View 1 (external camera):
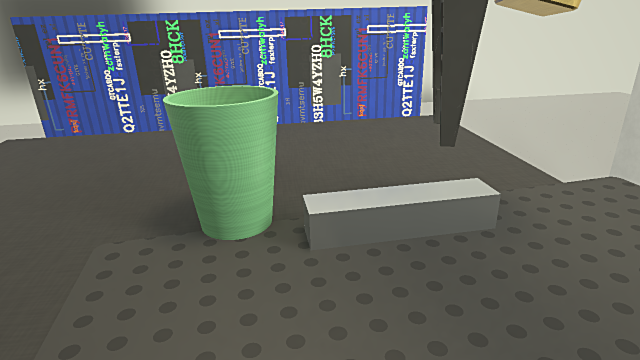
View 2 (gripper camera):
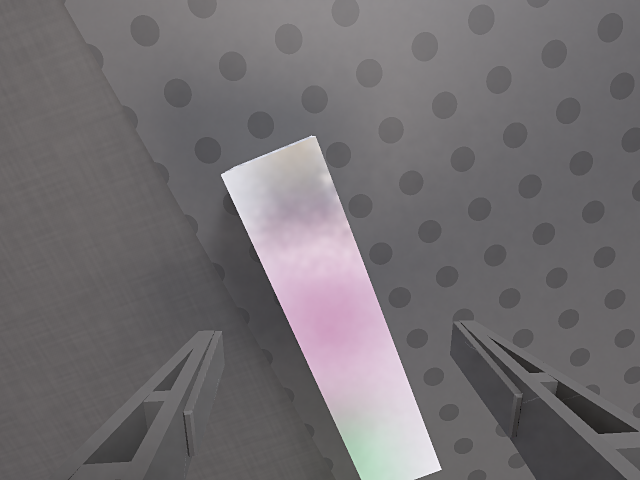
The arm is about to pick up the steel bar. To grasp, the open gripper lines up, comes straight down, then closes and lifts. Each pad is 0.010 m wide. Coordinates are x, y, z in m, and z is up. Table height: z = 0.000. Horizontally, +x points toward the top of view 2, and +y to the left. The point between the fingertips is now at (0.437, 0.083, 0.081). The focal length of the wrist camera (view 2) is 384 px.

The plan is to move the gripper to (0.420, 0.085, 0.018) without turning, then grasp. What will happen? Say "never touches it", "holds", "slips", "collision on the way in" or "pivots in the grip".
pivots in the grip

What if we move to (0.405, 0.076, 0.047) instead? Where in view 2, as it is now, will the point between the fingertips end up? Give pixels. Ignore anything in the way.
(347, 372)

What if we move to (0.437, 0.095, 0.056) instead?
(291, 301)

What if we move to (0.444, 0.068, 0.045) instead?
(372, 267)

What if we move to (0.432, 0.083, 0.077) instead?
(337, 350)

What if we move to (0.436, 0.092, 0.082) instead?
(305, 350)

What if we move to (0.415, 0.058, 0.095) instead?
(450, 455)
